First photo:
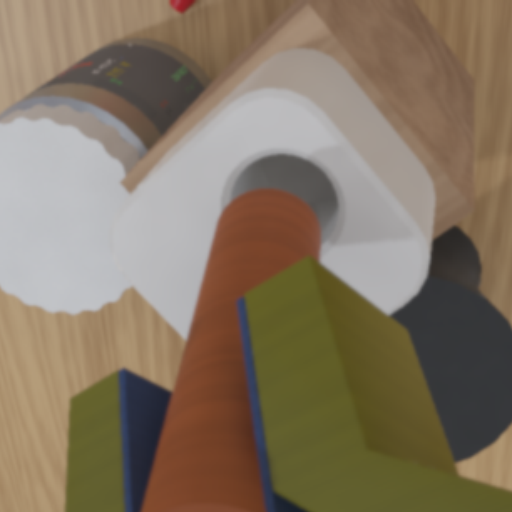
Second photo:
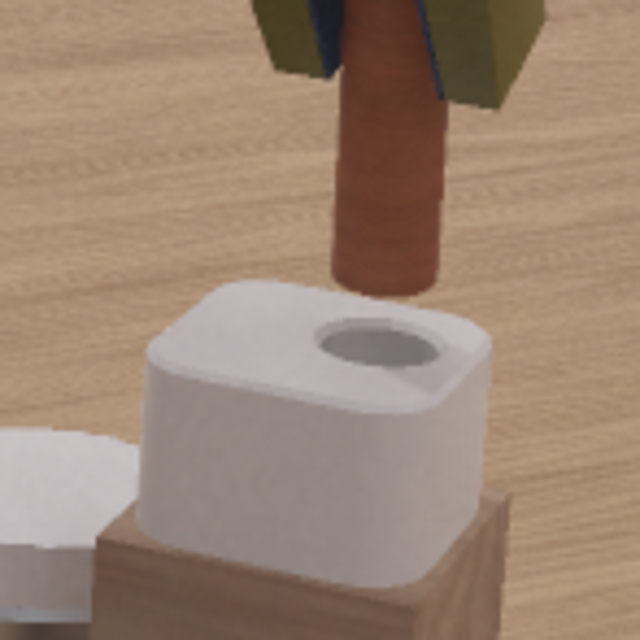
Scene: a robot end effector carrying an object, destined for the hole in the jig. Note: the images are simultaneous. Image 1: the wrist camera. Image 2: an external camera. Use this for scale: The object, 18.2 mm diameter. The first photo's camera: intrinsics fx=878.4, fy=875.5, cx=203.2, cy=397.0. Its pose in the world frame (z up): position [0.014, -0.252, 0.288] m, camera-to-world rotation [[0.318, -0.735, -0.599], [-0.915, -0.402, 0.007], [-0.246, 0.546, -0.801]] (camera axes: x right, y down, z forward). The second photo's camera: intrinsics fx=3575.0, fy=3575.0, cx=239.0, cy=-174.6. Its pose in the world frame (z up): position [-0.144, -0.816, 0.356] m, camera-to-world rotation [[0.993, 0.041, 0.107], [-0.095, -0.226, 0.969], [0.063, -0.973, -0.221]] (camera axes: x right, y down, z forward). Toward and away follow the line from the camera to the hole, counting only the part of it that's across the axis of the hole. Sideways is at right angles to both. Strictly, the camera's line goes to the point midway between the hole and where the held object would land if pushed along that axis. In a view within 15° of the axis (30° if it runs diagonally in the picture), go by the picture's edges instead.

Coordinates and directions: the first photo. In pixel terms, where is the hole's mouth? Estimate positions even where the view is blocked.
(282, 210)
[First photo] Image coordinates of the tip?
(267, 237)
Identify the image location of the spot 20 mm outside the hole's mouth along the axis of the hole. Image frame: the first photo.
(260, 256)
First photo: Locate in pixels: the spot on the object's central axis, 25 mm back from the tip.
(254, 318)
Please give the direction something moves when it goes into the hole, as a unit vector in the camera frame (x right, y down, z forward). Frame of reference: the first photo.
[0.25, -0.55, 0.80]
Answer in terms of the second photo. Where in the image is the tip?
(384, 273)
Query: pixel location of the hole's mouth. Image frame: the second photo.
(380, 341)
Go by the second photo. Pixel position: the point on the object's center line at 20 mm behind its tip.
(390, 166)
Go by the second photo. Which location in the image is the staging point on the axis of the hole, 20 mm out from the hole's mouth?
(389, 230)
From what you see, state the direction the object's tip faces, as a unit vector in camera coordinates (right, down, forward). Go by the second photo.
[-0.04, 0.93, 0.35]
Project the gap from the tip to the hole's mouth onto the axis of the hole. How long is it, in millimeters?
12 mm
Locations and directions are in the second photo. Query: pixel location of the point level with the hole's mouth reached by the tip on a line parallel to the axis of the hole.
(379, 341)
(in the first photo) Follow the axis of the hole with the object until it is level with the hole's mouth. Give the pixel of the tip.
(280, 210)
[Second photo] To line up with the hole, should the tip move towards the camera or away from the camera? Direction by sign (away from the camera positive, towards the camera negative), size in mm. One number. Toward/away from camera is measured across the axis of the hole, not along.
0
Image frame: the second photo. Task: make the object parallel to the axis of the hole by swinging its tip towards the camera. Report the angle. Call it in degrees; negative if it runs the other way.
8
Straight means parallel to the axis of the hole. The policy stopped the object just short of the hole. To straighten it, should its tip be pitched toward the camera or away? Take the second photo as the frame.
Its tip should be pitched toward the camera.
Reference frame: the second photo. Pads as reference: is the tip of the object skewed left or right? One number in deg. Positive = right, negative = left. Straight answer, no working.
-3
